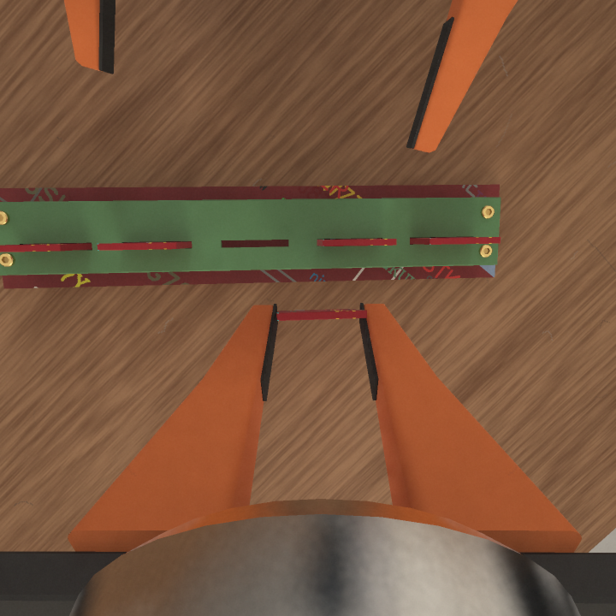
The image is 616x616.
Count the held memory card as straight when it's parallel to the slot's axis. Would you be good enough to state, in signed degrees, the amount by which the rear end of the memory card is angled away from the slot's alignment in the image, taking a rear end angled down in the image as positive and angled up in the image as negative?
-10°
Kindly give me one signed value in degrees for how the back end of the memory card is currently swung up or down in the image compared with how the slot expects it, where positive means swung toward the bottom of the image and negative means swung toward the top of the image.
-10°
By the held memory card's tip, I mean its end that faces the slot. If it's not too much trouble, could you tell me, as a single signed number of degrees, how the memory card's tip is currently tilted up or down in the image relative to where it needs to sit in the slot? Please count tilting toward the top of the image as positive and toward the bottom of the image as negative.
-10°
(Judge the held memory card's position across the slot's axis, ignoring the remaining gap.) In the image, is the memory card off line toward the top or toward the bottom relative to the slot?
Toward the bottom
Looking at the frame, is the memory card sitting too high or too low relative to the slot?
Too low
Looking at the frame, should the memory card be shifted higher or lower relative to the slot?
Higher
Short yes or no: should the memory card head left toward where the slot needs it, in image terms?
Yes
